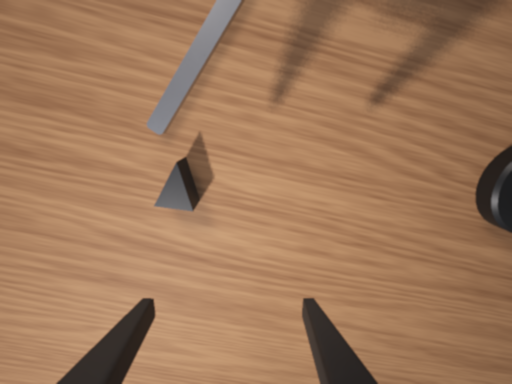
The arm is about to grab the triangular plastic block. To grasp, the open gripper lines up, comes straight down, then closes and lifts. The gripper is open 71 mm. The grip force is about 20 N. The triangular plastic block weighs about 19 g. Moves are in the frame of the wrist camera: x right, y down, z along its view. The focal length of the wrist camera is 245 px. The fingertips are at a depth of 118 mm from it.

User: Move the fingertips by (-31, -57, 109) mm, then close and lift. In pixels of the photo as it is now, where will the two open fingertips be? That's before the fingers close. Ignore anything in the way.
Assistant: (170, 189) and (247, 190)

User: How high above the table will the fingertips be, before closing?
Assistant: 10 mm

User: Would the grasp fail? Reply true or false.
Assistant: true

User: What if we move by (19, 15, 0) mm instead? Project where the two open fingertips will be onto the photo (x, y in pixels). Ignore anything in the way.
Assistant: (194, 338) and (341, 337)

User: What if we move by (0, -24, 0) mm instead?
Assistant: (154, 257) and (302, 257)
